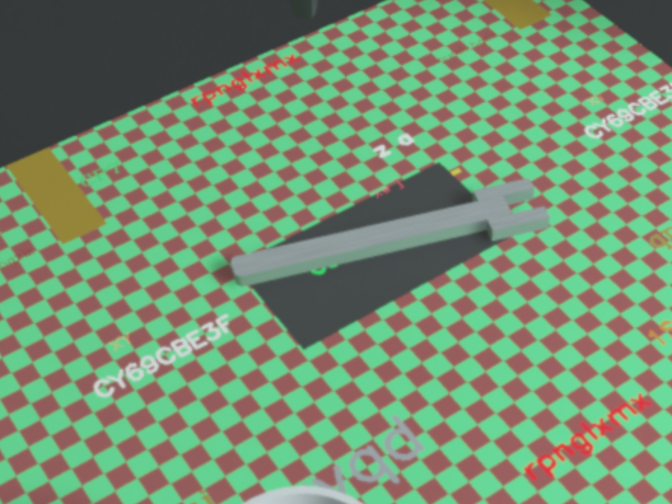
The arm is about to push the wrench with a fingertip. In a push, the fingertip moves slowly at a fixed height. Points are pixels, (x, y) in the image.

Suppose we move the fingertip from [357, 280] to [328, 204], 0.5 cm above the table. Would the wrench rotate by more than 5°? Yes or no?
Yes
